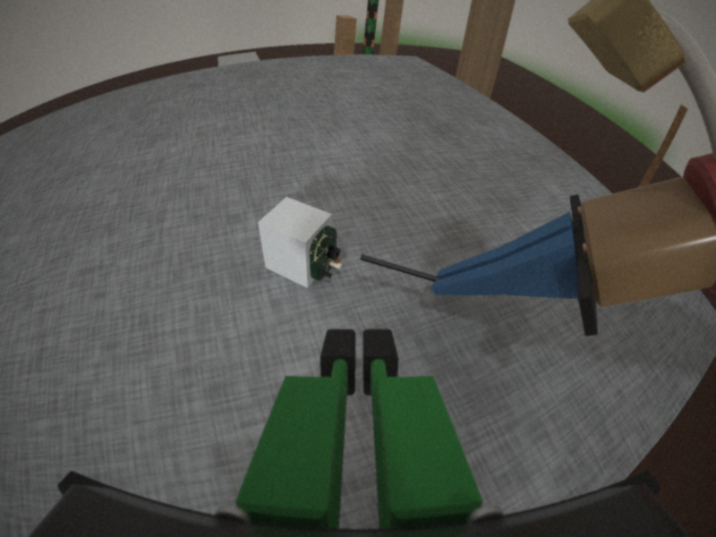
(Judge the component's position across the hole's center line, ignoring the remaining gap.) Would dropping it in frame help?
Yes

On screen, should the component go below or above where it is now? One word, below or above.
below

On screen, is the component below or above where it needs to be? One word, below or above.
above

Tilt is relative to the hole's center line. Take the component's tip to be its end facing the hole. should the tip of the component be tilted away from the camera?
yes

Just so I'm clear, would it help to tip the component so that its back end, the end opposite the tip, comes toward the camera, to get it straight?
Yes

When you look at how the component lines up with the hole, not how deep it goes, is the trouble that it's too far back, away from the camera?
No

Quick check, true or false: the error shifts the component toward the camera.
True

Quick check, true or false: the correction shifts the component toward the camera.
False

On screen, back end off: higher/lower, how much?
Higher, 7°

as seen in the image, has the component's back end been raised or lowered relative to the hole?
it's been raised.

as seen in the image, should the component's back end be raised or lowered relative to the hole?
it should be lowered.
